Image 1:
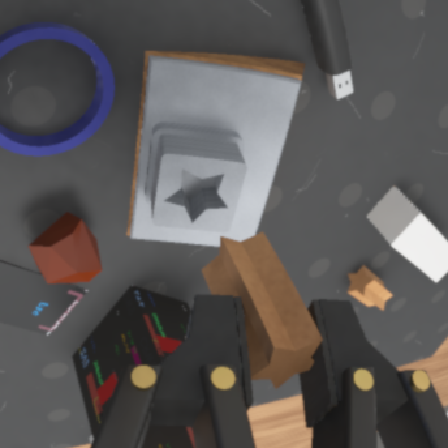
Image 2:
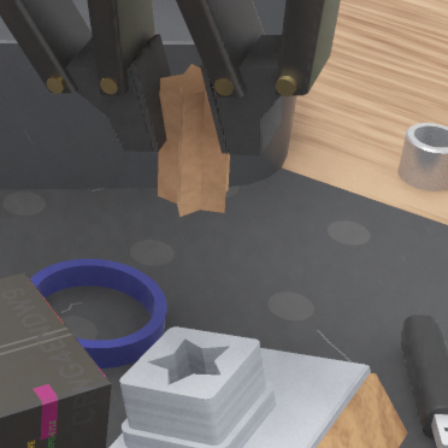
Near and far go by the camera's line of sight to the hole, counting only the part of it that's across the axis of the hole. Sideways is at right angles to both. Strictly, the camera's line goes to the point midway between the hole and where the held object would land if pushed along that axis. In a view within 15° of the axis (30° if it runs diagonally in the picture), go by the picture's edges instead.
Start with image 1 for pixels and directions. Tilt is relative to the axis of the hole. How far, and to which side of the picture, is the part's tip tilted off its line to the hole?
11° to the left

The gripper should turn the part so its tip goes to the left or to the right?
So the tip goes to the right.

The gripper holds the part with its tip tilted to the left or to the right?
The tip is tilted to the left.

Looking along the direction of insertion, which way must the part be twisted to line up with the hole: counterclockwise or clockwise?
clockwise

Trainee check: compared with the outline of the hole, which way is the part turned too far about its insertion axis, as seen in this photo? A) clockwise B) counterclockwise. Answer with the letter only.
B

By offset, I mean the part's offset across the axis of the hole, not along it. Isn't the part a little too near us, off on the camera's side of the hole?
Yes

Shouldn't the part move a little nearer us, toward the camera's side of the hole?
No

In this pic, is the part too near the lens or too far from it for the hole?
Too near

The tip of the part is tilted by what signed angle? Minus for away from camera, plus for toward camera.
+5°

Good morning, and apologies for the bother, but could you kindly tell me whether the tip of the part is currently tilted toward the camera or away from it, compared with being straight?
Toward

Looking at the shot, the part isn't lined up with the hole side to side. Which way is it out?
Right

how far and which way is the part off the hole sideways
7 mm right

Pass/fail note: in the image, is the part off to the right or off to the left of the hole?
Off to the right
